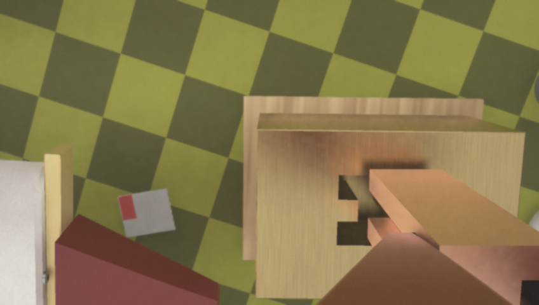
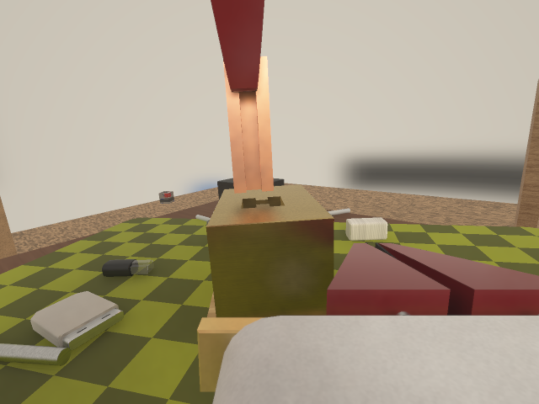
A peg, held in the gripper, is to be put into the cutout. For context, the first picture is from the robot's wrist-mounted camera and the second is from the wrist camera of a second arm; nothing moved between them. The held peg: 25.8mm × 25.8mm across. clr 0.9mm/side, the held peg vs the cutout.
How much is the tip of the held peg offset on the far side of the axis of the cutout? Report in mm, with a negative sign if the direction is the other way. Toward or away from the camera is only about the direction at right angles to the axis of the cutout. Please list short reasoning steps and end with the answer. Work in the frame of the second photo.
The second photo: leading end at [253, 188], cutout at [262, 201]
The first photo: leading end at [404, 203], cutout at [373, 211]
Let g be the gap along the axis, d the offset away from the second photo's camera, and s the offset to the right in the second photo
s ≈ -5.2 mm
In the second photo it looks 9.8 mm out along the axis: 0.97 g + 0.24 d = 9.8
In the first photo it looks 10.5 mm across the axis (right is positive): 0.81 d - 0.59 s = 10.5
Solving: g = 7.8 mm, d = 9.2 mm
Answer: 9.2
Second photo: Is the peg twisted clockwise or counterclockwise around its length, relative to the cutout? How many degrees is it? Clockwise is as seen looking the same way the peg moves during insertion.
1° counterclockwise
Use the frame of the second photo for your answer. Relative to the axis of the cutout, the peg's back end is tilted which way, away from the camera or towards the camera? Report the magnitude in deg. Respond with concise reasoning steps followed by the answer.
If it were straight, the peg would be seen about 79° from end-on
It's seen about 79° from end-on
Its back end leans 79 - 79 = 0°
Answer: 0°
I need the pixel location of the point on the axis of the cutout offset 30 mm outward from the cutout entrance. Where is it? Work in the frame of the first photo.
[391, 236]
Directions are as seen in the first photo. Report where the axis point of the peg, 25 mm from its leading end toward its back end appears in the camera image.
[423, 224]
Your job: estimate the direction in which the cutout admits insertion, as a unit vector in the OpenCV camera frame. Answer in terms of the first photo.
[0.00, -0.17, 0.99]
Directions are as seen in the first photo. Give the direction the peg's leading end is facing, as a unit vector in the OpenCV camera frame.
[0.00, -0.17, 0.99]
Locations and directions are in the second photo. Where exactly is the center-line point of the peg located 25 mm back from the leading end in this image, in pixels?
[251, 152]
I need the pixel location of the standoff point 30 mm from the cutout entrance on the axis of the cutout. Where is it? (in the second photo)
[259, 157]
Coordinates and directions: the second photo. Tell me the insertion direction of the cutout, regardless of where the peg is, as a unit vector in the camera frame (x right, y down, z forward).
[0.05, 0.97, 0.24]
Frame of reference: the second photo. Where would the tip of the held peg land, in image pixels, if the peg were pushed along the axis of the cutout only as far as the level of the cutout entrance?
[254, 199]
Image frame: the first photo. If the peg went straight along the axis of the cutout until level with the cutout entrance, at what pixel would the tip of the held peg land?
[398, 198]
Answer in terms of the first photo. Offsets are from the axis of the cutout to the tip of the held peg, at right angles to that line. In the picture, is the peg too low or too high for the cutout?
It's too high in the picture.
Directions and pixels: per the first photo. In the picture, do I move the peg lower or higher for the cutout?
Move it lower in the picture.
